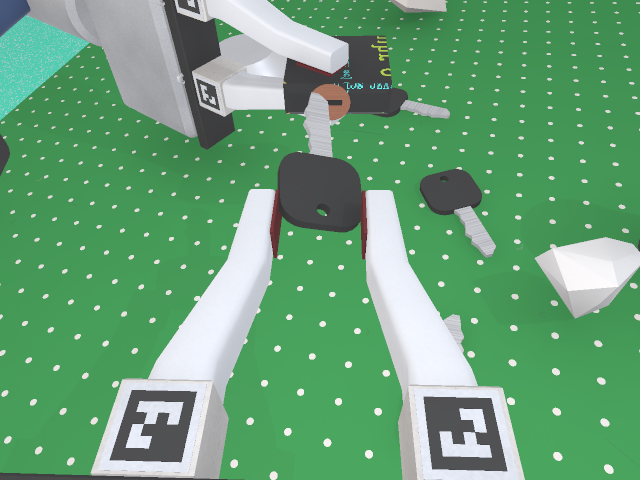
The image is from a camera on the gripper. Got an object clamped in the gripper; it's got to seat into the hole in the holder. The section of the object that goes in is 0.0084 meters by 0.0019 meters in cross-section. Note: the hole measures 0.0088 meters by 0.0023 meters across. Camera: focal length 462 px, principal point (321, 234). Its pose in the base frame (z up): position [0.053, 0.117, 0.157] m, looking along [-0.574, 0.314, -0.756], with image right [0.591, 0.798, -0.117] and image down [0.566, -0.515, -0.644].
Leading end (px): (314, 95)
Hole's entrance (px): (329, 102)
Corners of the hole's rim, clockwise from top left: (316, 99), (342, 99), (342, 105), (317, 105)
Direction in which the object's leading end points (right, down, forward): [-0.05, -0.85, 0.52]
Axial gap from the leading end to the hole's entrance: 5.7 mm
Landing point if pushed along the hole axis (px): (315, 86)
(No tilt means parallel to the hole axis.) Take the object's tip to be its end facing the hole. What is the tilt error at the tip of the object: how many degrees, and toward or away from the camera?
11° toward the camera
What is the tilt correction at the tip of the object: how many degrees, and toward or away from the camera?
11° away from the camera
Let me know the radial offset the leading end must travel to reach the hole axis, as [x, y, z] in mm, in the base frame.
[2.8, 3.2, -6.8]
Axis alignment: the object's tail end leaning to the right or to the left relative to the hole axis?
Right
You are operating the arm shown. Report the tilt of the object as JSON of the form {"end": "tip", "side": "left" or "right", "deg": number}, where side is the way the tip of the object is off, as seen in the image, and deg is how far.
{"end": "tip", "side": "left", "deg": 5}
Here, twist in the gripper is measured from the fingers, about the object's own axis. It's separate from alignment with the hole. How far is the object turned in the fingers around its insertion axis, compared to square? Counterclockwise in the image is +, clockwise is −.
-19°
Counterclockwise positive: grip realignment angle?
+19°
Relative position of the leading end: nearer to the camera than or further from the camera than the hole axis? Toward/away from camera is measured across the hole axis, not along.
Nearer
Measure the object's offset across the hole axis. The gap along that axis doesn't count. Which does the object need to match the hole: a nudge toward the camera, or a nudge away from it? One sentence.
It needs a nudge away from the camera.
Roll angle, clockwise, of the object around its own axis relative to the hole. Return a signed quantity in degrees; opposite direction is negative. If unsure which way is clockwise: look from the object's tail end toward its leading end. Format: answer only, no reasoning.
+19
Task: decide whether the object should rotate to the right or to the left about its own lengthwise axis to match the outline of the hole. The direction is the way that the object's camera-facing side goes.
Left
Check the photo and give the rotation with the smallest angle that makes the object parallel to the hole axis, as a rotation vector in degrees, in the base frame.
[-7, -9, -3]
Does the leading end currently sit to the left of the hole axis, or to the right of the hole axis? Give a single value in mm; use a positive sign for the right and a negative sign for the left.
-5.3
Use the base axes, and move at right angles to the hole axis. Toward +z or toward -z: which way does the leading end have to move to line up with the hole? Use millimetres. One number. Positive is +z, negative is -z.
-6.8
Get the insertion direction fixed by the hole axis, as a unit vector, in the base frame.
[-0.79, 0.62, -0.04]
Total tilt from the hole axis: 12 deg
